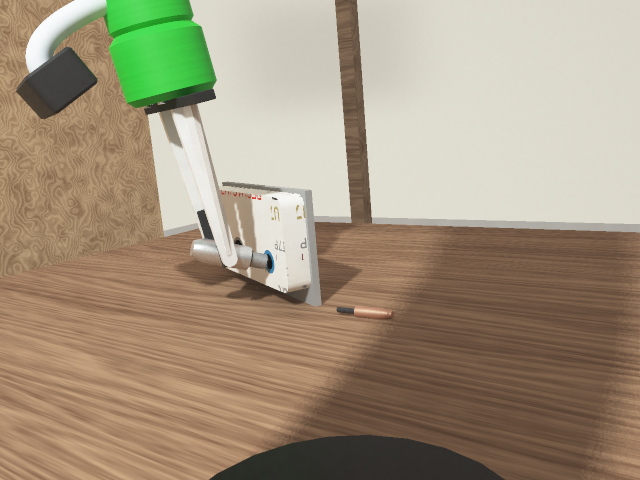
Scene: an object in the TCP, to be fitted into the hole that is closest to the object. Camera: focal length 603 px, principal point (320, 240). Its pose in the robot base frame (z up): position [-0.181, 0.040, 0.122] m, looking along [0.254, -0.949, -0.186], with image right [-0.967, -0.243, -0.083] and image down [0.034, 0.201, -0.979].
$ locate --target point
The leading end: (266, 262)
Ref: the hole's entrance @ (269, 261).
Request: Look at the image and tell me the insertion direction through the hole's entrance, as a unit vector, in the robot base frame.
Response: [-0.71, -0.70, 0.00]

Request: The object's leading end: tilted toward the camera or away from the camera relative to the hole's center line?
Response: Toward

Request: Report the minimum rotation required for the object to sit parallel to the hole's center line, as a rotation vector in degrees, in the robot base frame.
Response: [-14, 14, 10]

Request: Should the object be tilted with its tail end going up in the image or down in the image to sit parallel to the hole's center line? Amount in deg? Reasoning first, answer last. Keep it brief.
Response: Leading end at (266, 262)
50 mm back along its center line: (197, 249)
If it were straight, that would be at (199, 275)
The difference has a component of 26.8 px up in the image
At about 1.49 px/mm, that's 26.8 / 1.49 = 18.0 mm
Its tail end leans asin(18.0 / 50) = 21° that way, so its leading end points down in the image
Answer: Down, 21 deg

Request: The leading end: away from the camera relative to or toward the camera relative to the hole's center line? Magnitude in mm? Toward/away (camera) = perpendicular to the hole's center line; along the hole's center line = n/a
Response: Away, 0.2 mm

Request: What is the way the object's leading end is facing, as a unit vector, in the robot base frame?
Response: [-0.78, -0.54, -0.33]
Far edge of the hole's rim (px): (265, 262)
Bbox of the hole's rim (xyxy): [265, 253, 272, 269]
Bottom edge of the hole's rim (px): (270, 269)
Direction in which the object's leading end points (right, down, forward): [0.91, 0.19, 0.37]
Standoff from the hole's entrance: 1.5 mm
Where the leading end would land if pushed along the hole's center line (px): (268, 261)
